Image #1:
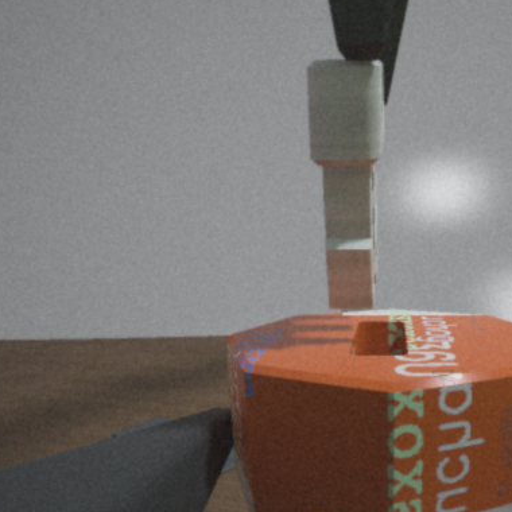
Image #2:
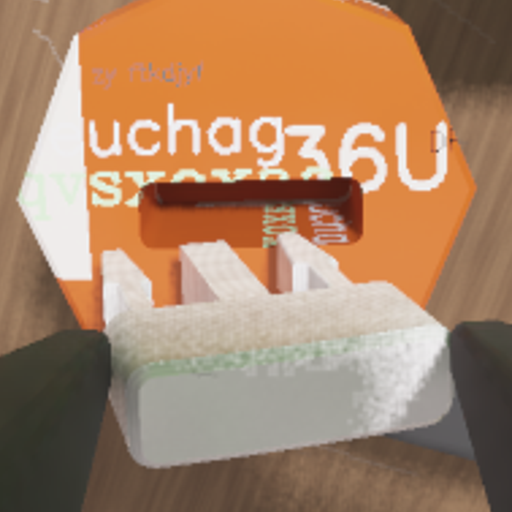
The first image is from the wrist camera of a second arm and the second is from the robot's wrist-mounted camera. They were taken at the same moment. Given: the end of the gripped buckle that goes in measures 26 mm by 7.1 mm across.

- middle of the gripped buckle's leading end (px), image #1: (355, 280)
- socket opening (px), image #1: (380, 336)
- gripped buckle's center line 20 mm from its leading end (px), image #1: (352, 166)
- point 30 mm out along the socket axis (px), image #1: (380, 153)
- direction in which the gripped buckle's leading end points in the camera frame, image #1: [0.01, 0.92, 0.38]
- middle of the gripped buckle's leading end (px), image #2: (202, 270)
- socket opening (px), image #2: (250, 214)
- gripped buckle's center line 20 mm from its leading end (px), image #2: (247, 331)
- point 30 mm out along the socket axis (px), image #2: (246, 295)
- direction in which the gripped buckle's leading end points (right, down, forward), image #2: [-0.26, -0.11, 0.96]
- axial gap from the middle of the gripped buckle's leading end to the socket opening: 8.7 mm
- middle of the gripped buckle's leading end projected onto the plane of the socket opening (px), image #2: (206, 248)
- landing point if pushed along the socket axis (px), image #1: (356, 329)
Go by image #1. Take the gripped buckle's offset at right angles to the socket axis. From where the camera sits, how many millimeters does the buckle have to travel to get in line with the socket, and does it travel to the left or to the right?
4.1 mm, to the right
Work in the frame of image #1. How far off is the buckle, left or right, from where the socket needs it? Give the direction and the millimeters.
4.1 mm left
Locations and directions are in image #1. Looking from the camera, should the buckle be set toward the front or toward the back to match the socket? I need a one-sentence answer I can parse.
It should be set toward the front.
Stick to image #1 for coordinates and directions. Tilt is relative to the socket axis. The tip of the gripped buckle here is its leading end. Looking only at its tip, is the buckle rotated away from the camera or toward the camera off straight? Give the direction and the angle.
Away from the camera, 16.1°
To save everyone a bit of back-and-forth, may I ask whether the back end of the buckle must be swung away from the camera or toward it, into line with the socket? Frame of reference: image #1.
Away
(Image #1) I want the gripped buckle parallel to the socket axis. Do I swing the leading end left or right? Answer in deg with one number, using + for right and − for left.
-1.2
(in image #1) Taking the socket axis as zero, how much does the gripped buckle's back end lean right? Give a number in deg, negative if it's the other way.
-1.2
